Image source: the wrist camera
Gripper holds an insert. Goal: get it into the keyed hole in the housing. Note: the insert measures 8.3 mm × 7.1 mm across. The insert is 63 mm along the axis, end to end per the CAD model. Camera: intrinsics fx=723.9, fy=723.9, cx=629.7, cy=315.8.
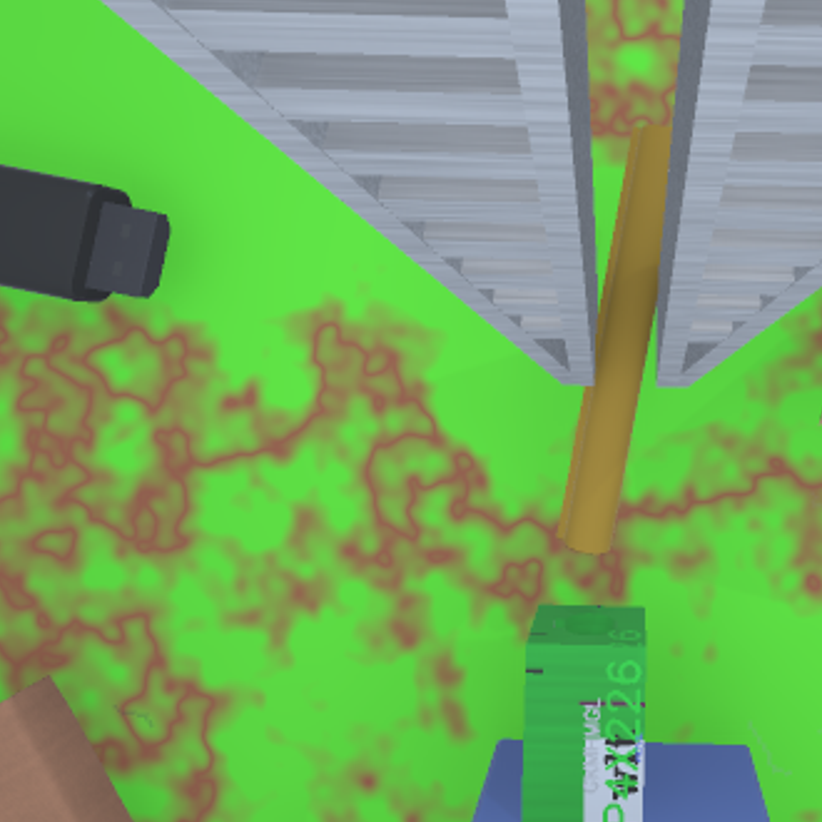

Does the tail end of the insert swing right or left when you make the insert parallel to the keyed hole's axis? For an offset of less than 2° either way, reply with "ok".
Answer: left

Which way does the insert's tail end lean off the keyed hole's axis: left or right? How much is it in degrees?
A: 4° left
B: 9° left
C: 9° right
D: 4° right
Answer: C

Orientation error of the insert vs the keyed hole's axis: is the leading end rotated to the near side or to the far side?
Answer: far side

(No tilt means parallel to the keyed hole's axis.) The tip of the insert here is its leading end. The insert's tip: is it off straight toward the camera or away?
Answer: Away, by 3°.

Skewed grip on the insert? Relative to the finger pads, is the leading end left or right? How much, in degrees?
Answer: left, 9°

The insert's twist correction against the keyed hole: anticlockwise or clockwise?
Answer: The twist correction is anticlockwise.

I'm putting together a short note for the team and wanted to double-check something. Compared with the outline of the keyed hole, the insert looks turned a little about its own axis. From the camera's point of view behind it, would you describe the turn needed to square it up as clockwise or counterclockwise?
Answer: Counterclockwise

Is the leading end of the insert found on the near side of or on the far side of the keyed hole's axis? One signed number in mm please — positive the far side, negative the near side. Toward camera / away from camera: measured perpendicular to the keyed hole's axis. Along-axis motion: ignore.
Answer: 1

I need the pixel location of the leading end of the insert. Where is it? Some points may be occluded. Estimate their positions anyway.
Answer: (586, 545)

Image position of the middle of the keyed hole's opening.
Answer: (589, 624)

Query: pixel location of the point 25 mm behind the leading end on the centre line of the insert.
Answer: (617, 383)

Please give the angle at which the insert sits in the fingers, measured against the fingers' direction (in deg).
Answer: 62°

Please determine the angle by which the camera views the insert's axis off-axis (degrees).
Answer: 71°

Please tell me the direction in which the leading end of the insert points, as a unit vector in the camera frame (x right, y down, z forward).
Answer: [-0.18, 0.98, 0.03]

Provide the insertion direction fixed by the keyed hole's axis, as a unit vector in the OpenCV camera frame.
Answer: [-0.02, 1.00, -0.02]

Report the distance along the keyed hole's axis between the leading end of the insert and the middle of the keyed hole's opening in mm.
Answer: 11 mm

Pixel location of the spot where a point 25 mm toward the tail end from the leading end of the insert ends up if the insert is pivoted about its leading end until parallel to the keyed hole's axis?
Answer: (591, 379)

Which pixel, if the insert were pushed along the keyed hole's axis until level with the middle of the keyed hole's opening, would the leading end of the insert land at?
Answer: (584, 620)
